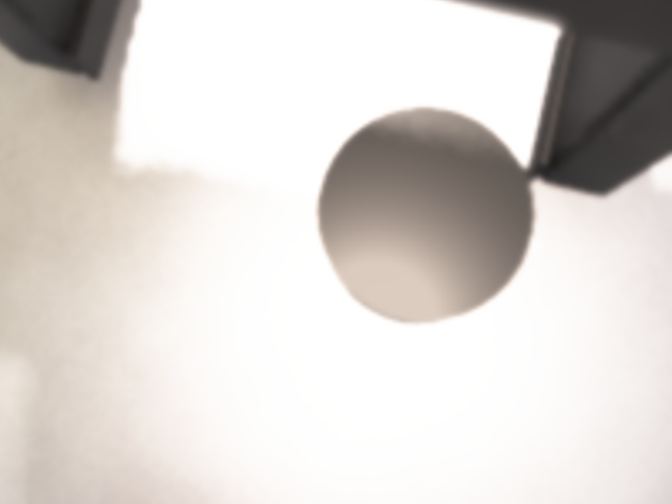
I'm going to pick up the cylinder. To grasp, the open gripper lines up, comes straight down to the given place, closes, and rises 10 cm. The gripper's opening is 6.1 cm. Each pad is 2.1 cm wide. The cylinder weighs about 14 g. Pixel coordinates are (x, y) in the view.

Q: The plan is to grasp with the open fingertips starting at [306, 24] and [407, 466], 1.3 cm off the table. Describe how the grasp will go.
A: It's held firmly, and lifts cleanly.
